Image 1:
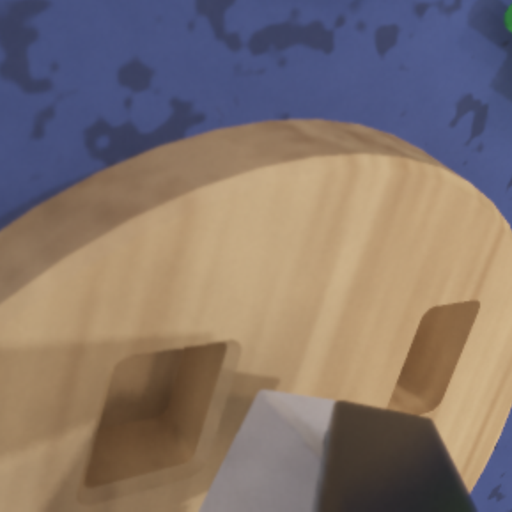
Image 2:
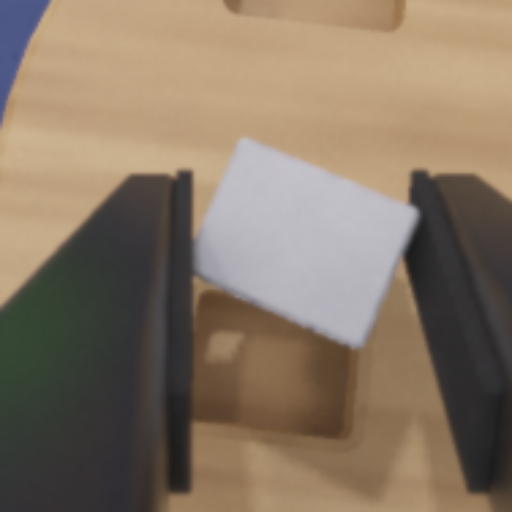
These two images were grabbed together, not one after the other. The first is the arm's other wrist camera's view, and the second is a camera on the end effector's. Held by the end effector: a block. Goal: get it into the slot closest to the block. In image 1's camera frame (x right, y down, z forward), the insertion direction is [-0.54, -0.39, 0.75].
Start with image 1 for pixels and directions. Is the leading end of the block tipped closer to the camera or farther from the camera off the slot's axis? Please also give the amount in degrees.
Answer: Farther, 6°
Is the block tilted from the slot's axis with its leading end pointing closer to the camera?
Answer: No
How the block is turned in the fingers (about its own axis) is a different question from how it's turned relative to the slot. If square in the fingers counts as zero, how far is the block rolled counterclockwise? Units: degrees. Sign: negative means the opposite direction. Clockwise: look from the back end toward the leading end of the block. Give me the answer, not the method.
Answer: -24
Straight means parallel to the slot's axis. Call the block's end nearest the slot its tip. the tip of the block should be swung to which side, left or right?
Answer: right
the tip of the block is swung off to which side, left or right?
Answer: left
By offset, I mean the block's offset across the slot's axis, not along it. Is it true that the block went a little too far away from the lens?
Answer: Yes
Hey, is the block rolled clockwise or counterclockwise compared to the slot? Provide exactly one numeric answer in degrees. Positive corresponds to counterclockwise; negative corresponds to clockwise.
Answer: -17
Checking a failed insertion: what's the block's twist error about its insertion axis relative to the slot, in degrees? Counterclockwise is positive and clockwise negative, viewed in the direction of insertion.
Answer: -17°
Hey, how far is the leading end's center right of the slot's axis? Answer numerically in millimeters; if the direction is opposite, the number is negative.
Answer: +8.5
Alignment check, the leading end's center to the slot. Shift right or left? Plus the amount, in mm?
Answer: Left, 8.5 mm
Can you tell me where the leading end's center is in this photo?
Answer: (266, 457)
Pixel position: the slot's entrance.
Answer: (161, 421)
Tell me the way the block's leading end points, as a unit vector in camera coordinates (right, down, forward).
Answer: [-0.55, -0.28, 0.79]
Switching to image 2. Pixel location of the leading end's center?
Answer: (307, 259)
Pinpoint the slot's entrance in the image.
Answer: (274, 363)
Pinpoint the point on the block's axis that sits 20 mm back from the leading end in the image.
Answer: (301, 244)
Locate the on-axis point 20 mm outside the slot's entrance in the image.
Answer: (286, 363)
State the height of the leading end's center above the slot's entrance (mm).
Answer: 7.6 mm
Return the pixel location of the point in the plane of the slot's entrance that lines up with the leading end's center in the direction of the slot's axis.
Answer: (301, 264)
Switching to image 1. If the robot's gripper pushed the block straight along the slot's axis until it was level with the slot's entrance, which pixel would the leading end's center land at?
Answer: (238, 415)
